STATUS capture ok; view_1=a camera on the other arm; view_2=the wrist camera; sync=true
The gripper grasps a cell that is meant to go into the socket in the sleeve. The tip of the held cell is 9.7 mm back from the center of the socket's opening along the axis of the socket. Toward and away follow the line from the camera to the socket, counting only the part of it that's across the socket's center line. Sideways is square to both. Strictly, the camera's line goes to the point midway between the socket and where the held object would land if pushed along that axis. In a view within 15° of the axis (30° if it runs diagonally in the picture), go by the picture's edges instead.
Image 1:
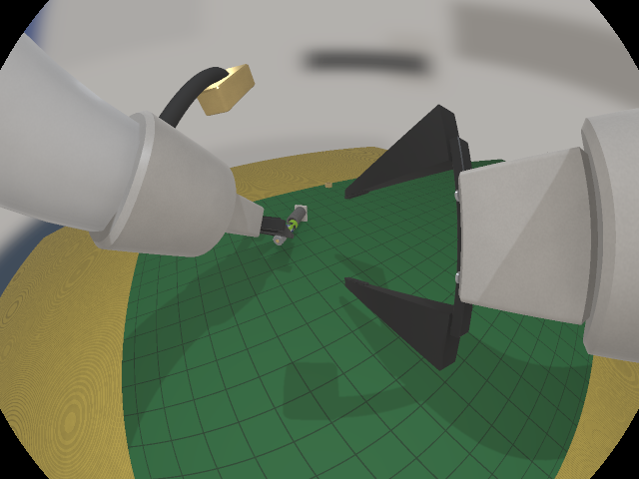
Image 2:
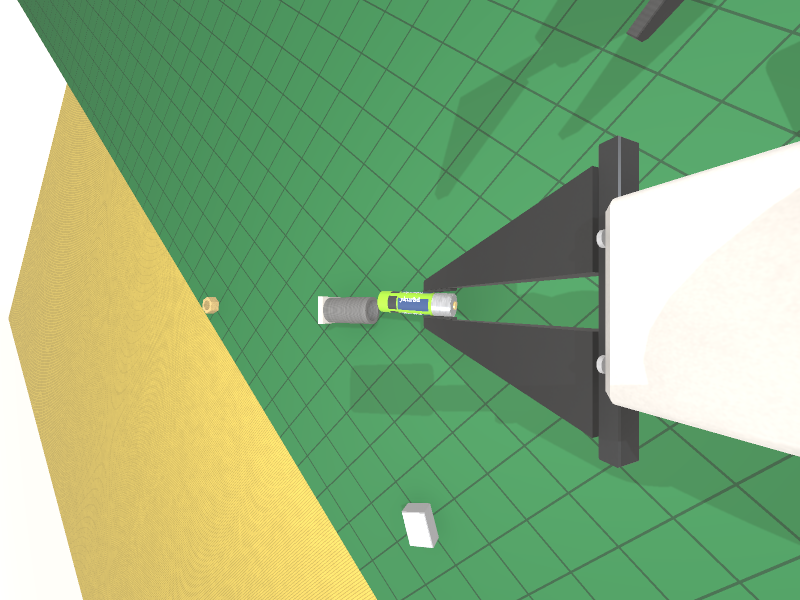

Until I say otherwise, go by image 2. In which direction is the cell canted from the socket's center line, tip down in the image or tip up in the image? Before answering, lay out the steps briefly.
Tip at x=382, y=301
50 mm back along its center line: x=453, y=305
If it were straight, that would be at x=454, y=300
The difference has a component of 4.9 px down in the image
At about 1.67 px/mm, that's 4.9 / 1.67 = 2.9 mm
Its tail end leans asin(2.9 / 50) = 3° that way, so its tip points up in the image
Answer: Up
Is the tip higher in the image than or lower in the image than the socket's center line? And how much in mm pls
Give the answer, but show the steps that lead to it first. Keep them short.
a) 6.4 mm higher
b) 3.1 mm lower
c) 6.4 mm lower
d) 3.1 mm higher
Tip at x=382, y=301, socket at x=372, y=310
Gap along the axis ≈ 9.7 mm
Pushed straight in, it lands at x=370, y=301
Its miss has a component of 9.1 px up in the image
Scale that way ≈ 1.42 px/mm
Offset = 9.1 / 1.42 = 6.4 mm
Answer: a
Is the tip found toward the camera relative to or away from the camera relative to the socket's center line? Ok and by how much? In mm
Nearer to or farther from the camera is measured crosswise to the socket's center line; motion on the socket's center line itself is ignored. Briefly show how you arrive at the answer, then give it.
Image 2: tip at x=382, y=301, socket at x=372, y=310
Image 1: tip at x=293, y=223, socket at x=292, y=222
Let g be the gap along the axis, d the offset away from image 2's camera, and s the offset downward in image 2
s ≈ -6.4 mm
In image 2 it looks 6.7 mm out along the axis: 0.85 g + 0.53 d + 0.01 s = 6.7
In image 1 it looks 3.3 mm across the axis (right is positive): 0.62 d - 0.79 s = 3.3
Solving: g = 9.7 mm, d = -2.8 mm
Answer: Toward, 2.8 mm
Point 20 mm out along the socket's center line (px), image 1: x=287, y=228
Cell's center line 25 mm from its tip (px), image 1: x=286, y=231
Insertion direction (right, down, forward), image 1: [0.27, -0.53, 0.81]
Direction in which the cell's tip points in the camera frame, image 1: [0.33, -0.50, 0.80]
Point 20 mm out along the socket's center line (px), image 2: x=397, y=310
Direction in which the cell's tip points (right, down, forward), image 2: [-0.86, -0.06, 0.50]
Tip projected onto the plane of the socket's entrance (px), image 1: x=295, y=220
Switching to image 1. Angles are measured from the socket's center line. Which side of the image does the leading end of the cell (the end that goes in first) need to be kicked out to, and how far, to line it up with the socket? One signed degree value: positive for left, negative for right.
3°
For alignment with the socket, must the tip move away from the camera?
Yes
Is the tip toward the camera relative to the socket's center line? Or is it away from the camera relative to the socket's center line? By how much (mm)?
Toward, 6.0 mm
